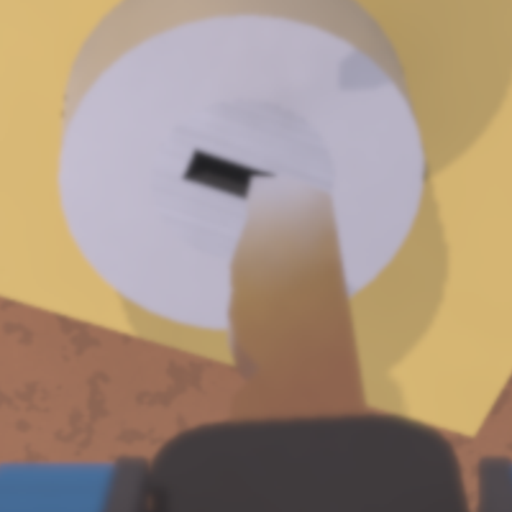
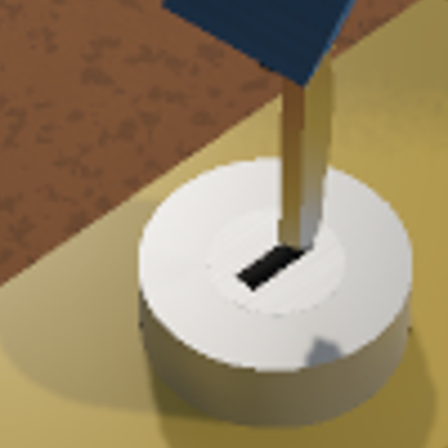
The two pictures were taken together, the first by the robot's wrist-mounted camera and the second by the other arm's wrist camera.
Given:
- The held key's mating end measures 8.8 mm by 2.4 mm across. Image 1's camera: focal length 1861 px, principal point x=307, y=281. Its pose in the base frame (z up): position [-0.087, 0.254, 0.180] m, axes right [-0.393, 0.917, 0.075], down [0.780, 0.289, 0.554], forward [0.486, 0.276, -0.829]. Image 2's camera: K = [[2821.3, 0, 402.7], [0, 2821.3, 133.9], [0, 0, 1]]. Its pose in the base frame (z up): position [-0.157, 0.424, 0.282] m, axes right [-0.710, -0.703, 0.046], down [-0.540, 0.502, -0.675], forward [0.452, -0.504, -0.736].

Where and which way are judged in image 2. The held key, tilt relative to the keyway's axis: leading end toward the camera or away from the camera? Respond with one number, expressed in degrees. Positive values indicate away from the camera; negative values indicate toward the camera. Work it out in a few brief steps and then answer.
Leading end at x=305, y=234
20 mm back along its center line: x=309, y=103
If it were straight, that would be at x=309, y=103
The difference has a component of 0.0 px toward the camera
At about 7.36 px/mm, that's 0.0 / 7.36 = 0.0 mm
Its back end leans asin(0.0 / 20) = 0° that way
Final answer: 0
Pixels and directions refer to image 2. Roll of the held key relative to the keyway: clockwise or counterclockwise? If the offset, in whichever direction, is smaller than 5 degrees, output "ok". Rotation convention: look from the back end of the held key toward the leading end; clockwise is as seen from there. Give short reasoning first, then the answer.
Across its leading end, its midline runs from x=294, y=231 to x=315, y=238
Matched to the keyway, that would run from x=297, y=228 to x=313, y=241
So it's rolled about 24° counterclockwise
Final answer: Counterclockwise
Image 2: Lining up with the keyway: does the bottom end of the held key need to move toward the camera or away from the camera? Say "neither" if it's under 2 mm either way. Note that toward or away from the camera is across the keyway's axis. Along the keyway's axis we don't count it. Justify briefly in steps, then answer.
Image 2: leading end at x=305, y=234, keyway at x=275, y=260
Image 1: leading end at x=270, y=189, keyway at x=242, y=181
Let g be the gap along the axis, d the offset away from image 2's camera, and s the offset to the right in image 2
s ≈ 3.0 mm
In image 2 it looks 2.8 mm out along the axis: 0.64 g + 0.77 d - 0.01 s = 2.8
In image 1 it looks 2.0 mm across the axis (right is positive): -0.95 d - 0.32 s = 2.0
Solving: g = 8.2 mm, d = -3.1 mm
Final answer: Away
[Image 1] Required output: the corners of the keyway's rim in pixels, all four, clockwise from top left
x=195, y=148, x=303, y=183, x=288, y=213, x=181, y=178
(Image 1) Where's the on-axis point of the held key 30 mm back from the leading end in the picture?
x=298, y=435
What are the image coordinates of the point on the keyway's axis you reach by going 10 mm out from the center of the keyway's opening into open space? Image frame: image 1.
x=248, y=247
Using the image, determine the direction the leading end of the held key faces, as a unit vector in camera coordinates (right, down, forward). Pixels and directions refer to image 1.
[-0.07, -0.55, 0.83]
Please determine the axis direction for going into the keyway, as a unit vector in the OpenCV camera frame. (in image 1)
[-0.07, -0.55, 0.83]
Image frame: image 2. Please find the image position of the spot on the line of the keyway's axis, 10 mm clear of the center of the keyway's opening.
x=277, y=199
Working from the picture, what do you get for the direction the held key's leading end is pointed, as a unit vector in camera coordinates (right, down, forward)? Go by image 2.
[-0.05, 0.68, 0.74]
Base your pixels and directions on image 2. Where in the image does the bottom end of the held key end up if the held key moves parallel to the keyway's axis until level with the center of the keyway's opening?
x=303, y=284
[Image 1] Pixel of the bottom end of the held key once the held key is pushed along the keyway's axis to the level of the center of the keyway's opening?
x=264, y=137
